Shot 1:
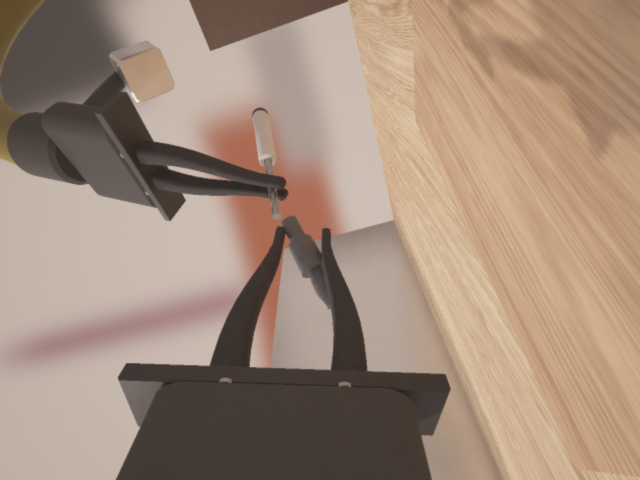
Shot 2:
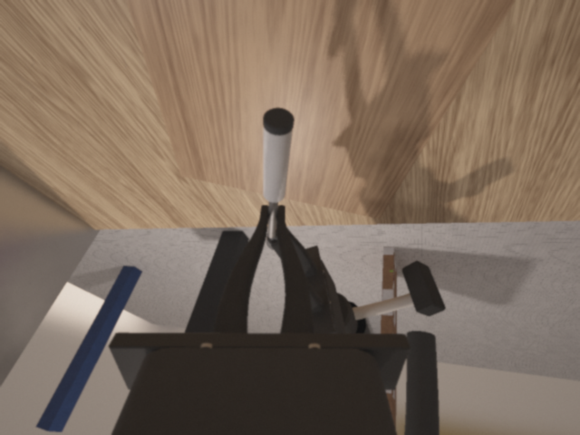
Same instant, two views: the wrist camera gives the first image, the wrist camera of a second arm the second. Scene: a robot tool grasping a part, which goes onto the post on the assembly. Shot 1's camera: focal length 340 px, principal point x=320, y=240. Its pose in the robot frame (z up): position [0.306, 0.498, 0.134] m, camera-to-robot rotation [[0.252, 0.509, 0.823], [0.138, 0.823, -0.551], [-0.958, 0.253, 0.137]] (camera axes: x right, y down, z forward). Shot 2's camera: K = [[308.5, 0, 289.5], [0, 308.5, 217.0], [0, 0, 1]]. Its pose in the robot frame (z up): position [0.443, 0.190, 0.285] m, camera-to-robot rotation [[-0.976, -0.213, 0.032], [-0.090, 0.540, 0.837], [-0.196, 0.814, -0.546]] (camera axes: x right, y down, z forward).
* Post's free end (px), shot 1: x=276, y=216
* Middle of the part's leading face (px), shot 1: x=289, y=221
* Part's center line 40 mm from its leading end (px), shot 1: x=318, y=277
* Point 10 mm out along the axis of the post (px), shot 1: x=279, y=229
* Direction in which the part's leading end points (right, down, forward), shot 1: [-0.43, -0.75, 0.50]
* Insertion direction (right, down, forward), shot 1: [-0.20, -0.81, 0.56]
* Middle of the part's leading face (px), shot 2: x=277, y=231
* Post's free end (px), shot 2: x=271, y=234
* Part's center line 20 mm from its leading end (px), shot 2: x=276, y=237
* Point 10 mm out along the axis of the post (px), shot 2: x=271, y=240
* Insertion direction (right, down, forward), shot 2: [0.08, -0.49, -0.87]
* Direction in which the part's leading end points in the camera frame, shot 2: [0.11, -0.26, -0.96]
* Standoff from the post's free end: 9 mm
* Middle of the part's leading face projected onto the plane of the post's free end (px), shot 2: x=278, y=226
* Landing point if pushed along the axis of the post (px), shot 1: x=286, y=209

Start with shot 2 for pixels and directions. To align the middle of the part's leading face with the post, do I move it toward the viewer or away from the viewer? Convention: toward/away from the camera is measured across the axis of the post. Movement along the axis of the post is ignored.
Toward

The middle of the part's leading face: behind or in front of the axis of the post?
Behind

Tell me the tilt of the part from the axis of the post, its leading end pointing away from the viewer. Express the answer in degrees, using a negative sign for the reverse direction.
-14

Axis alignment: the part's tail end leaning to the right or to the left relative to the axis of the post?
Left
